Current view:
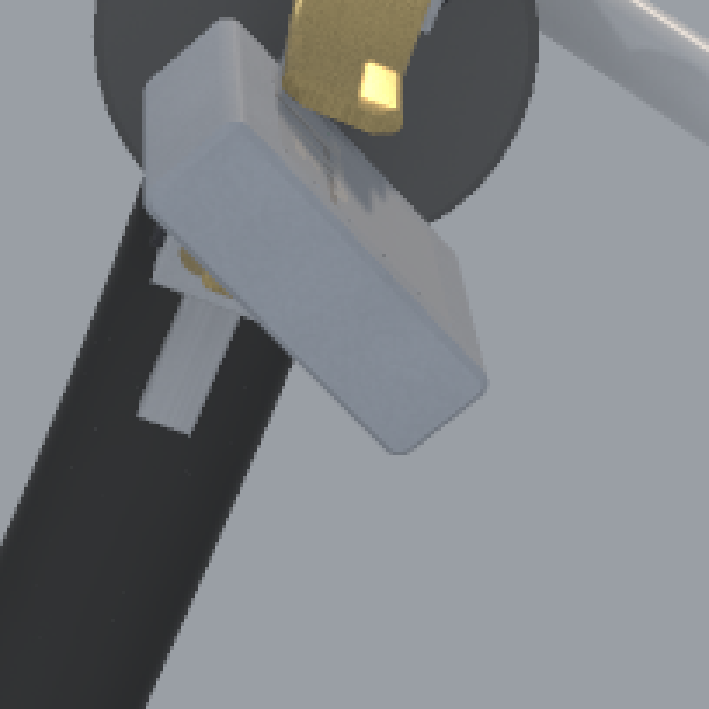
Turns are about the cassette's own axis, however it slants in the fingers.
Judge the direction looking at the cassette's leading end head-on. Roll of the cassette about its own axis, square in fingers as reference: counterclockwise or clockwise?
clockwise
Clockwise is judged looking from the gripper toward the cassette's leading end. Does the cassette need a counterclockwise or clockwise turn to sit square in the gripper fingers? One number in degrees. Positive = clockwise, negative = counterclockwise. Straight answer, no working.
+27
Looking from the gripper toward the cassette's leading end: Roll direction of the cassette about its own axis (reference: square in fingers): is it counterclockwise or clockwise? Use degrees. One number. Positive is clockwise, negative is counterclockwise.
-27
